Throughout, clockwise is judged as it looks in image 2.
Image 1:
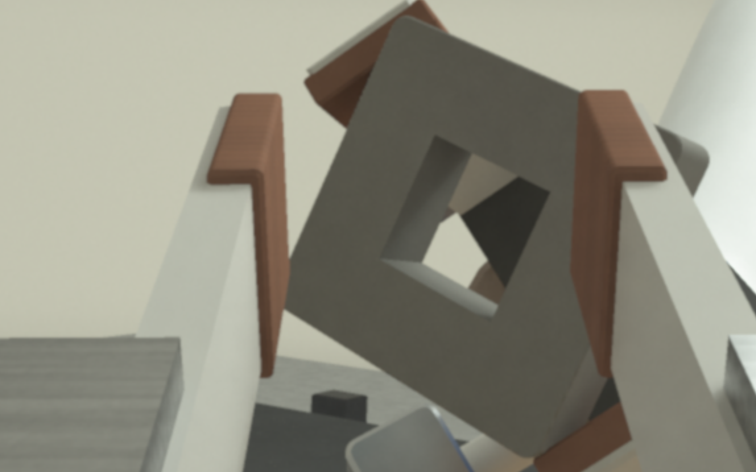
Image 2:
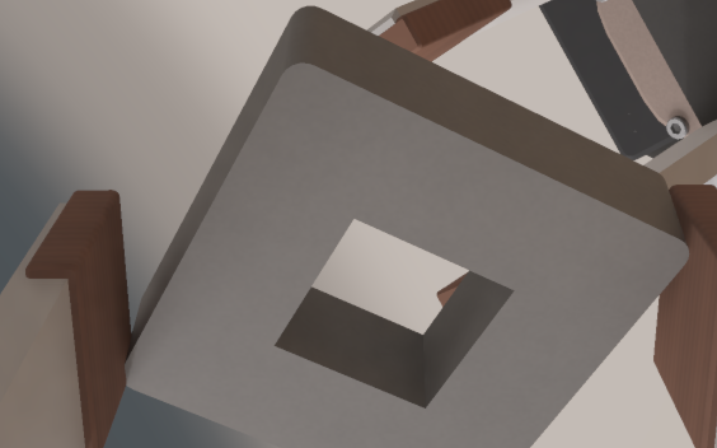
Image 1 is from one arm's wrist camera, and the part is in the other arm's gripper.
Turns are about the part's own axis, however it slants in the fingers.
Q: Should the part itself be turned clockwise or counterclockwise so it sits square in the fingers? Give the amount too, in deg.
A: 28 deg counterclockwise
